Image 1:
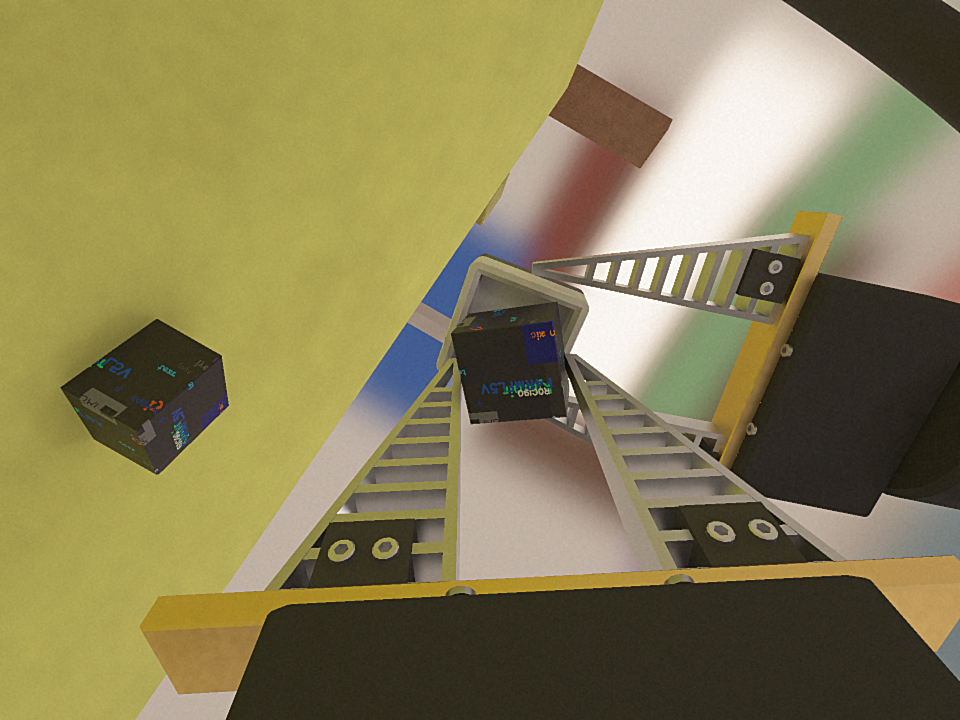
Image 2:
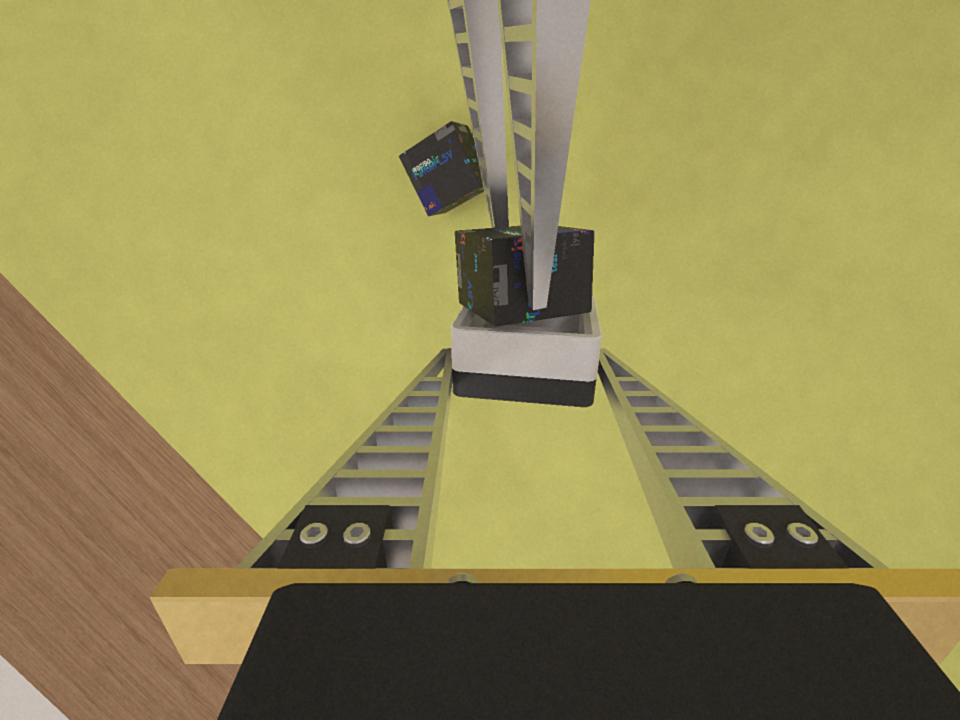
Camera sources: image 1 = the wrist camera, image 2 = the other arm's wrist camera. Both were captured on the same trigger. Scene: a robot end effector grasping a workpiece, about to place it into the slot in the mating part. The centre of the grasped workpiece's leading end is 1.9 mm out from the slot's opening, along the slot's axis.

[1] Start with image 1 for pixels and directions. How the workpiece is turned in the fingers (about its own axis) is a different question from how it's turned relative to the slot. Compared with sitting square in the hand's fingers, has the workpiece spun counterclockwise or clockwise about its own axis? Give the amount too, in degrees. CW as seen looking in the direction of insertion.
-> 9° counterclockwise

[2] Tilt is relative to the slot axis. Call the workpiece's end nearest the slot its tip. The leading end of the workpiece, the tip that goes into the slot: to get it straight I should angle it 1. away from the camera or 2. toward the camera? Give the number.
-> 1

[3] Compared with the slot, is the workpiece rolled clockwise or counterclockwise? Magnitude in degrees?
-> 30° counterclockwise

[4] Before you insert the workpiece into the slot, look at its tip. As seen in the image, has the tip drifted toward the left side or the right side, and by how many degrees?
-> The right side, 5 degrees

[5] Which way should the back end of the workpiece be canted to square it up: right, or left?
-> It should be canted right.

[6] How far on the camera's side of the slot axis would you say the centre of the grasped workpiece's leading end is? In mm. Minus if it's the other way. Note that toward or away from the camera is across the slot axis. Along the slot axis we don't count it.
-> -3.2

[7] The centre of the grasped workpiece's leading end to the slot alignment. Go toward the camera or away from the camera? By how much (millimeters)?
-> 3.2 mm toward
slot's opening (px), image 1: (509, 338)
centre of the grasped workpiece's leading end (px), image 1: (519, 350)
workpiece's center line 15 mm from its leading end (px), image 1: (513, 364)
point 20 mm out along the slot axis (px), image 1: (505, 355)
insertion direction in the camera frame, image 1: [0.11, -0.32, 0.94]
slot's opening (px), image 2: (529, 309)
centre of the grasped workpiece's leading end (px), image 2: (521, 307)
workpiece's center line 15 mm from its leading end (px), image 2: (520, 262)
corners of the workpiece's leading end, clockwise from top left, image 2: (459, 303), (542, 293), (591, 312), (494, 327)
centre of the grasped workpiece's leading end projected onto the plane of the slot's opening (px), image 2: (521, 313)
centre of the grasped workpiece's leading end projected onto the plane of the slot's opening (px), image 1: (519, 348)

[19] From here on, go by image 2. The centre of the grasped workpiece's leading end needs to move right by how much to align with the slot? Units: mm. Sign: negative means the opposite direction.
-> 2.7

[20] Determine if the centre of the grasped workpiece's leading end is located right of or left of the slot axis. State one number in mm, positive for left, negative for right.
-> 2.7
